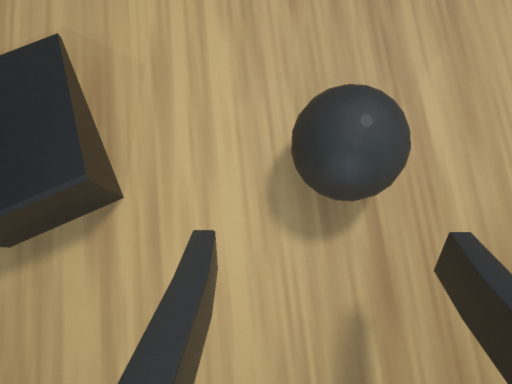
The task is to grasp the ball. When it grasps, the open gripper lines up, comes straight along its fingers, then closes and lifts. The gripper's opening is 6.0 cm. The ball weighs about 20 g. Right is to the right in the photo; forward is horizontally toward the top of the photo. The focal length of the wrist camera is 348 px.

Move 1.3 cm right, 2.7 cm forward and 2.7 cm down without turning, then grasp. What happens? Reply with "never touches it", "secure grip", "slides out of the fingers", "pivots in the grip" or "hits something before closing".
secure grip
